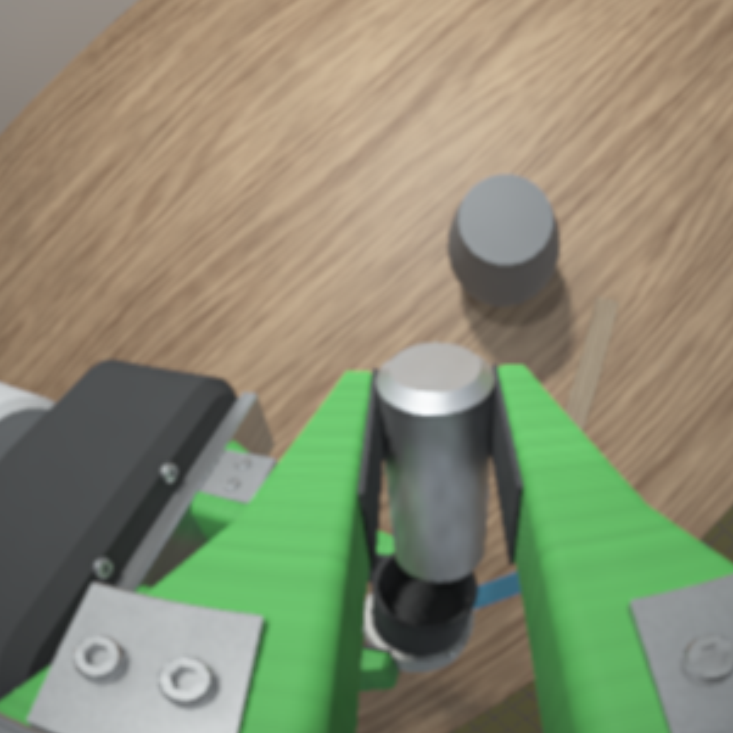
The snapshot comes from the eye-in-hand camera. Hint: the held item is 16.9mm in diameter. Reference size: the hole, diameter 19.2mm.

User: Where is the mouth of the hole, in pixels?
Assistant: x=425, y=585
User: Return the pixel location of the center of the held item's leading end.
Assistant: x=440, y=551
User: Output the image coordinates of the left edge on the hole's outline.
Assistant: x=378, y=576
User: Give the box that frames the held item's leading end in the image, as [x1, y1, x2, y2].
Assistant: [405, 526, 474, 578]
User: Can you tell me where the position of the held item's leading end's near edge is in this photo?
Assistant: x=434, y=578
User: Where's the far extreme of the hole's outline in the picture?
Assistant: x=432, y=548
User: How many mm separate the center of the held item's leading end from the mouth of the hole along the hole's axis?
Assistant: 12.6 mm
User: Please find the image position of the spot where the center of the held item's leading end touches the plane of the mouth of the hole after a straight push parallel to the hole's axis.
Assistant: x=434, y=580
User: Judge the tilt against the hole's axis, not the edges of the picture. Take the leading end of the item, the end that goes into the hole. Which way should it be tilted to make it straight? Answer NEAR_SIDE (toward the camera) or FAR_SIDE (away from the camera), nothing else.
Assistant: FAR_SIDE
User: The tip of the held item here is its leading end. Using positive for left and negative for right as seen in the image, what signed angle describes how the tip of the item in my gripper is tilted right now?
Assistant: -7°
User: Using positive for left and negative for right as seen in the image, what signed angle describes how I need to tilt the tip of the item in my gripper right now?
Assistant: 7°
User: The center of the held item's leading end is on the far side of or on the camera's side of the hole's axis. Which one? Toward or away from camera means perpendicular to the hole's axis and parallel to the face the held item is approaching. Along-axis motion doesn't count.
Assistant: Far side
